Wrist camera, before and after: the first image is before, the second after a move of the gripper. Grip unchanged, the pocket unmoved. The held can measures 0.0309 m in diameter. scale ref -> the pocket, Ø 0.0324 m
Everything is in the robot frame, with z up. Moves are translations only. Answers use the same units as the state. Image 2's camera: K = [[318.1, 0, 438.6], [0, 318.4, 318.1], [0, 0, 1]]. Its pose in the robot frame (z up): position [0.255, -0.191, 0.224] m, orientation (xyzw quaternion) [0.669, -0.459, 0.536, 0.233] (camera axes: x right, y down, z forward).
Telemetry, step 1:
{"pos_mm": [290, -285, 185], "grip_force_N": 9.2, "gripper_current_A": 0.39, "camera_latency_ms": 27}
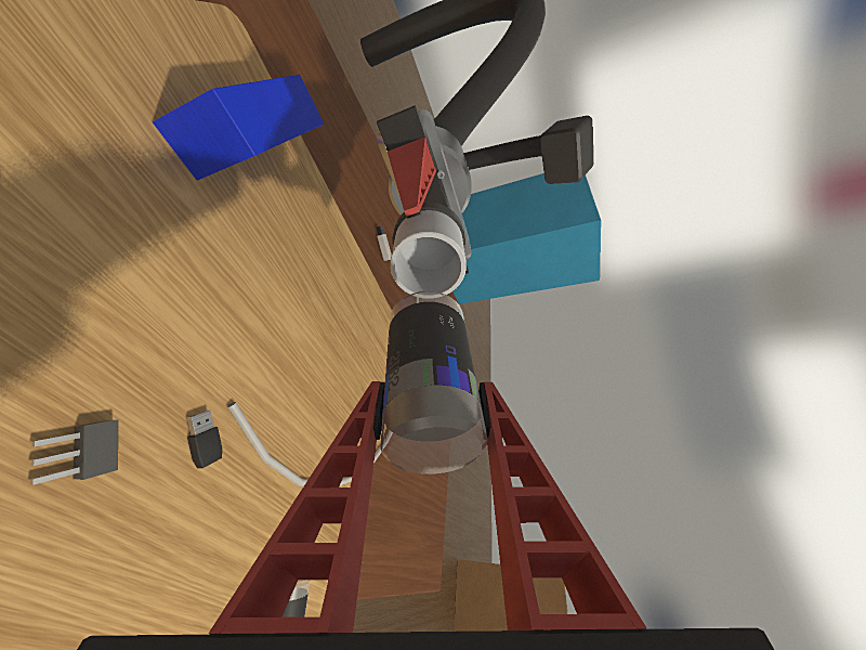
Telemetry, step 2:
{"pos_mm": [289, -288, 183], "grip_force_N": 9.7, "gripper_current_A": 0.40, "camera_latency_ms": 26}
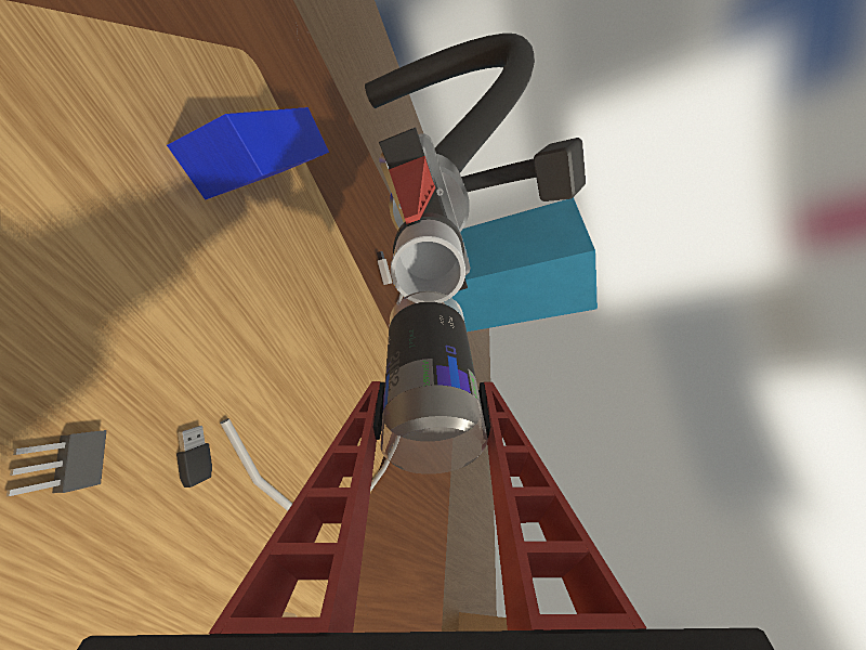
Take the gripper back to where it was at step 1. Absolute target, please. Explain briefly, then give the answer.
Now at [289, -288, 183]
Move by [1, 3, 2]
x: 289 + 1 = 290
y: -288 + 3 = -285
z: 183 + 2 = 185
Answer: [290, -285, 185]
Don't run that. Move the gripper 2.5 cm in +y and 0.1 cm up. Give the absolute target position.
[289, -263, 184]
